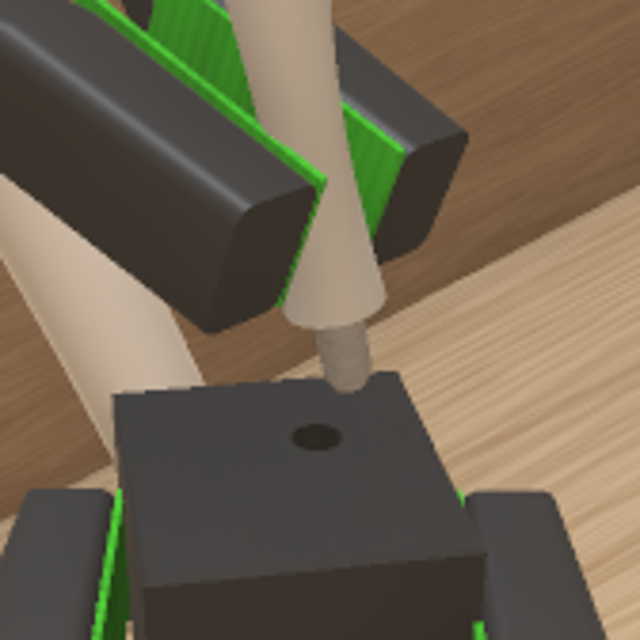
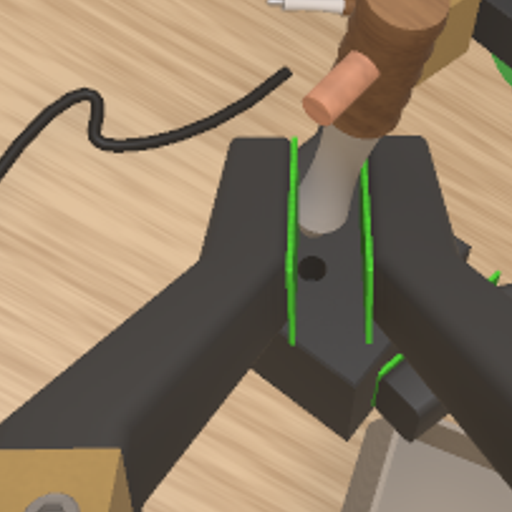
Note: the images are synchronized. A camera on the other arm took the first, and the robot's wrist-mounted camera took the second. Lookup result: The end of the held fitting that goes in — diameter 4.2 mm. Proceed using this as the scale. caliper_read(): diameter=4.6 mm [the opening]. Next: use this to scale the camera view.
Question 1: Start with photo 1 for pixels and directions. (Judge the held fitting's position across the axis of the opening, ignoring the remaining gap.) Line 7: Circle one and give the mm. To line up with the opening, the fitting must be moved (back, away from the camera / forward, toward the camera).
Back, away from the camera, 2 mm
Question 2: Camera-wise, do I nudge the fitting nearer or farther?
farther
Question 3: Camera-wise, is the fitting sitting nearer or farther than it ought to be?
nearer
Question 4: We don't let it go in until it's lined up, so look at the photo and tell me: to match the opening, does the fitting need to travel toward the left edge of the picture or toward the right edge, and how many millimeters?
Toward the left edge, 3 mm
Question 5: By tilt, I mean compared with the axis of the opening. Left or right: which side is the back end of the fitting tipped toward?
Left
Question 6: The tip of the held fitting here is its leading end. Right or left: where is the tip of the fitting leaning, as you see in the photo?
right
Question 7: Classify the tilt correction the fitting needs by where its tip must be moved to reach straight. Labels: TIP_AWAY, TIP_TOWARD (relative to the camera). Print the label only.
TIP_TOWARD
